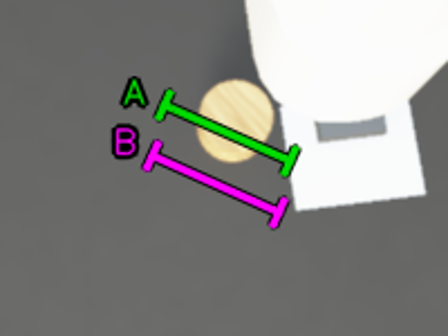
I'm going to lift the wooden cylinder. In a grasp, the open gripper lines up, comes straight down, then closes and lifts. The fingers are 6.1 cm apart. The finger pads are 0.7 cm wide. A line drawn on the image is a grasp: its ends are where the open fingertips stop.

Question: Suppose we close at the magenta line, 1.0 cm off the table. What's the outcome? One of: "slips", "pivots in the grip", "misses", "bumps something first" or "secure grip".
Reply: misses
